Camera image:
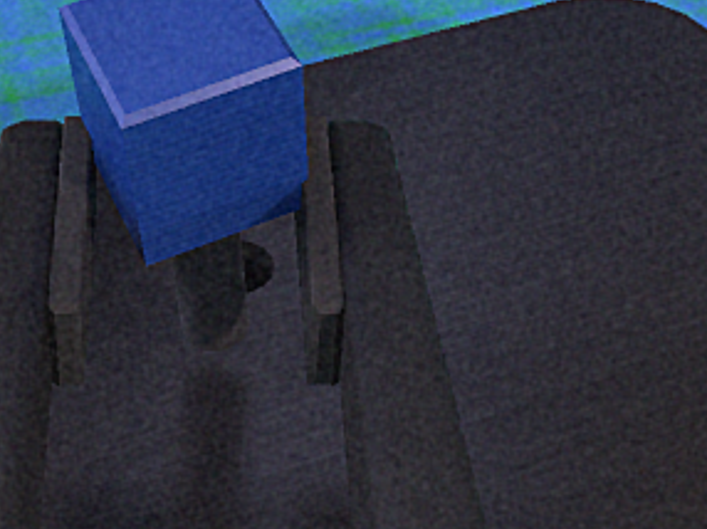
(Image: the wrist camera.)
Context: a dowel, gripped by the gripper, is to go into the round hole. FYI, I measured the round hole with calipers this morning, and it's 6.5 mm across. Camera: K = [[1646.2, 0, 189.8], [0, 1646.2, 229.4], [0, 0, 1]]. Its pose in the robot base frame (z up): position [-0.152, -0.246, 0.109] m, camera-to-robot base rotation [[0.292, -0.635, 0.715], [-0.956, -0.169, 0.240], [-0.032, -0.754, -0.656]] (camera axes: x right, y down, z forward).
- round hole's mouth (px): (234, 266)
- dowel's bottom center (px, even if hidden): (215, 327)
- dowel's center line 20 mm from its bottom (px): (192, 147)
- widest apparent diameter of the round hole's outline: 80 px
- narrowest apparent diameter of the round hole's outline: 54 px
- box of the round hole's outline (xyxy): [194, 240, 274, 294]
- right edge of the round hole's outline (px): (274, 265)
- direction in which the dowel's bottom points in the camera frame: [0.09, 0.63, 0.77]
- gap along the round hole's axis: 3 mm
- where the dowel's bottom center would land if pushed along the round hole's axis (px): (216, 356)

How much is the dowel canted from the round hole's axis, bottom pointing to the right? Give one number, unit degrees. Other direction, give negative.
3.4

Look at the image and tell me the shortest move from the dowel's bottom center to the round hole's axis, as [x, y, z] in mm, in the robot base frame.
[10.1, 1.5, 0.0]

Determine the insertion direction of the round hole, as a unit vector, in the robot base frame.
[0.00, 0.00, -1.00]

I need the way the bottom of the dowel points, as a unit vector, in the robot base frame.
[0.17, -0.01, -0.98]

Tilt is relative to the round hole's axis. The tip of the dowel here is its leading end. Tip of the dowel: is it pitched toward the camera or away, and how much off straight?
Away, 9.4°

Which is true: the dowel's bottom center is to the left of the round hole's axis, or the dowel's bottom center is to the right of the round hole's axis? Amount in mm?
left, 2 mm

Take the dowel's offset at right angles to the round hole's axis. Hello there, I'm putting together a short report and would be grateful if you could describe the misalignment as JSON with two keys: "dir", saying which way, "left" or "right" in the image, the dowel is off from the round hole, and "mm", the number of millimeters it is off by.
{"dir": "left", "mm": 2}

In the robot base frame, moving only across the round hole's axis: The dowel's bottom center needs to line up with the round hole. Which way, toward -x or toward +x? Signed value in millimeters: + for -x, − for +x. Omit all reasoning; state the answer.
-10

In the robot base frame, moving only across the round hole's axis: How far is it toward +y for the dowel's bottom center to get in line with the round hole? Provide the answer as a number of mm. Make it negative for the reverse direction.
1

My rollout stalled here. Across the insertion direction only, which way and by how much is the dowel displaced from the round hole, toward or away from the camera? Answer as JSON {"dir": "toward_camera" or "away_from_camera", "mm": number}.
{"dir": "toward_camera", "mm": 10}

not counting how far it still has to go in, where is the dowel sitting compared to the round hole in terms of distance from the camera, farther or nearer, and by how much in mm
nearer, 10 mm
